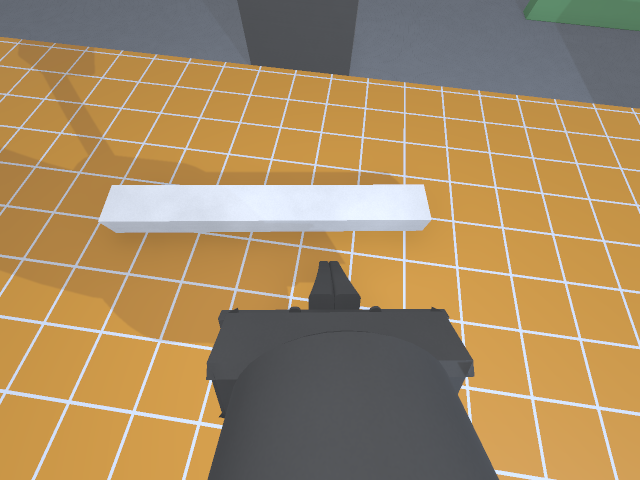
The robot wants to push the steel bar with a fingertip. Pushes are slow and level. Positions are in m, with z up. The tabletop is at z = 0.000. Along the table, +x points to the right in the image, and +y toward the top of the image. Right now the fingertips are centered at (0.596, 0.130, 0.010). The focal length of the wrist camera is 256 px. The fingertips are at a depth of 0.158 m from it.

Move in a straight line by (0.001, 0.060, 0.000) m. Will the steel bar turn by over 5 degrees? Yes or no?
Yes
